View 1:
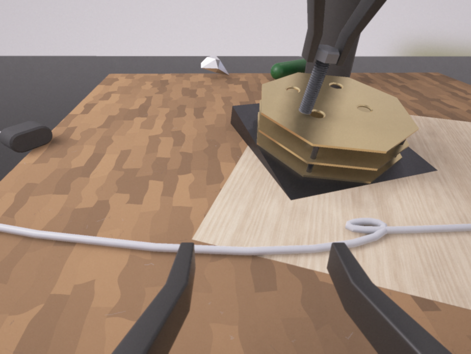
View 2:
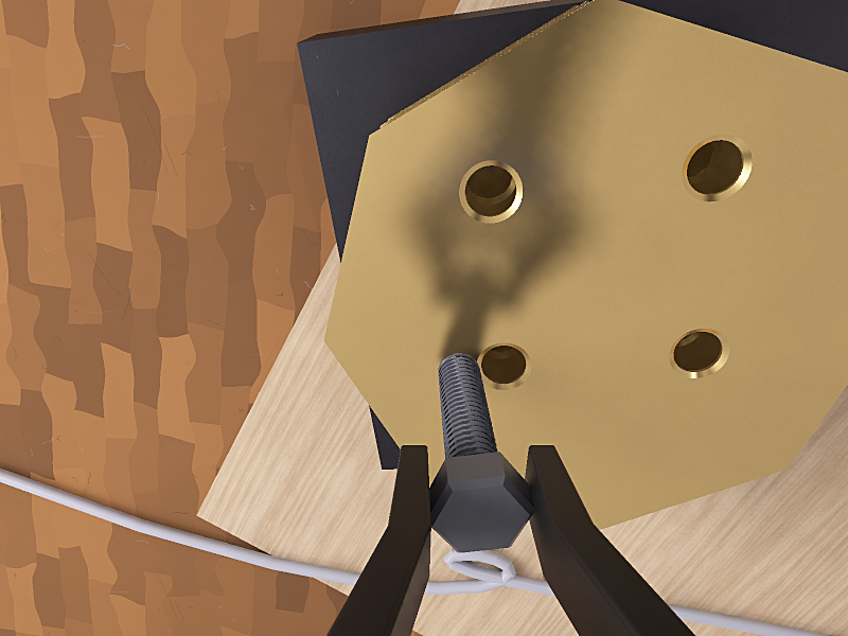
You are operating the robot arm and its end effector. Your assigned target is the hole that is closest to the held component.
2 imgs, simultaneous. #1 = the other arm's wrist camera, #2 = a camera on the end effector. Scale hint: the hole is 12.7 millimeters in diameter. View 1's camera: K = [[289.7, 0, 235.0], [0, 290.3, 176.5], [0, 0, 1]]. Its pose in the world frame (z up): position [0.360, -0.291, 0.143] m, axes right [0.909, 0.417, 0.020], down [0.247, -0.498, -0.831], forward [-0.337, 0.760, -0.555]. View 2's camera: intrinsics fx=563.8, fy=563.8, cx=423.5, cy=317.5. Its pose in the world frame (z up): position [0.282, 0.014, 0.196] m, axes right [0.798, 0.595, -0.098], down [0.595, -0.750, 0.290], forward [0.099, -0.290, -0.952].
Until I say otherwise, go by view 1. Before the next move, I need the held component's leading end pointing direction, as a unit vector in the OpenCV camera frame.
[-0.17, 0.74, 0.65]
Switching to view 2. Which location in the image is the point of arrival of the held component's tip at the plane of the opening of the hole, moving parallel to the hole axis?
(458, 365)
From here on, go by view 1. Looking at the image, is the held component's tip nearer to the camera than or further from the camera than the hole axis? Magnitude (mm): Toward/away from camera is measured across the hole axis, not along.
Nearer, 6.2 mm
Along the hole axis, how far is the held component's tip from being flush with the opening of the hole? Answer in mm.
2.9 mm
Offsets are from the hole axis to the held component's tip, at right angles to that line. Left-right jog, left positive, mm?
-11.1 mm
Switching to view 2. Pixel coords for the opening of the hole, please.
(503, 366)
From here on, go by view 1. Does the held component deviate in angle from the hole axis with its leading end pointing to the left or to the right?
Left
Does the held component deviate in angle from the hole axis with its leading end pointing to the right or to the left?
Left
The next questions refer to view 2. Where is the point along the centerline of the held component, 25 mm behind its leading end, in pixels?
(466, 424)
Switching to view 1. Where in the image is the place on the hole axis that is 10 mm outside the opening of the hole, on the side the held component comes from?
(319, 103)
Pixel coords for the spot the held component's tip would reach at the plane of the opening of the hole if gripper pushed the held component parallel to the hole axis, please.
(304, 114)
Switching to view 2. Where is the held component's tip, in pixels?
(458, 370)
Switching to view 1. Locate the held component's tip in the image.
(304, 111)
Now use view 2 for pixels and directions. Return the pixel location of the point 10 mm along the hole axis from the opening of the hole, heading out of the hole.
(505, 386)
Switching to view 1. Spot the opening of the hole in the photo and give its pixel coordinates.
(317, 113)
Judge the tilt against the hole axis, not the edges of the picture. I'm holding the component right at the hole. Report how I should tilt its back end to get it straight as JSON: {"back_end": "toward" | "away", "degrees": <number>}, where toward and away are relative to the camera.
{"back_end": "toward", "degrees": 3}
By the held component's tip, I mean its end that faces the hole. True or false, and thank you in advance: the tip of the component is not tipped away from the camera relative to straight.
True
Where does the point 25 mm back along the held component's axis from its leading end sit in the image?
(314, 85)
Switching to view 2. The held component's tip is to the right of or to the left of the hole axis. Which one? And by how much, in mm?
Left, 12.7 mm
